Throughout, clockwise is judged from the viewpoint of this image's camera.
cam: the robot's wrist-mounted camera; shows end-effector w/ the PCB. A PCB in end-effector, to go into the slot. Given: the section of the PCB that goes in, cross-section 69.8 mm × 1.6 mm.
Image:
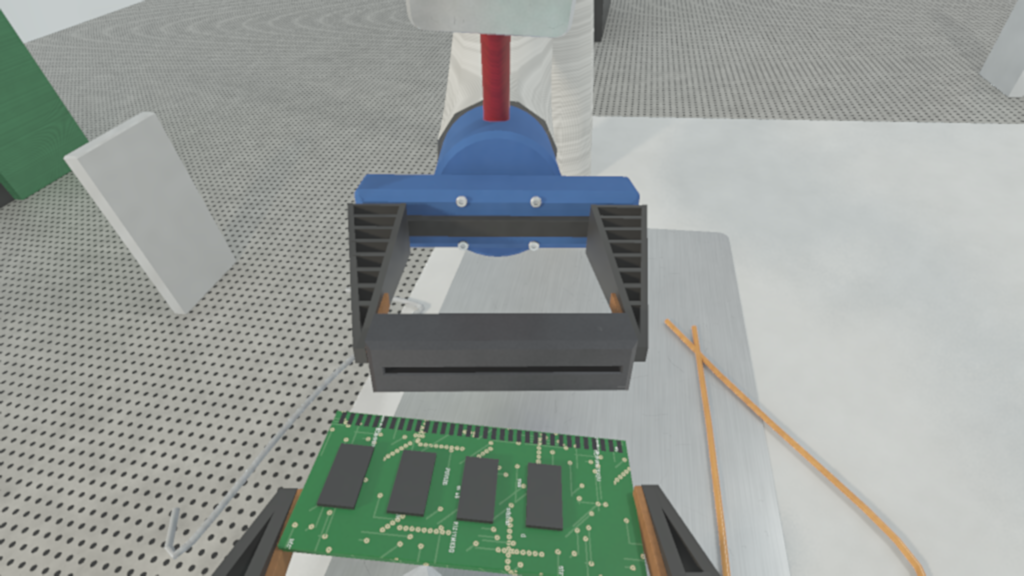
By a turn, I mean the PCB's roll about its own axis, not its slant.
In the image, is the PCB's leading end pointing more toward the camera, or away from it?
Away
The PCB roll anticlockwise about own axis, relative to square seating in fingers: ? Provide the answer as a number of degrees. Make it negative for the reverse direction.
-3
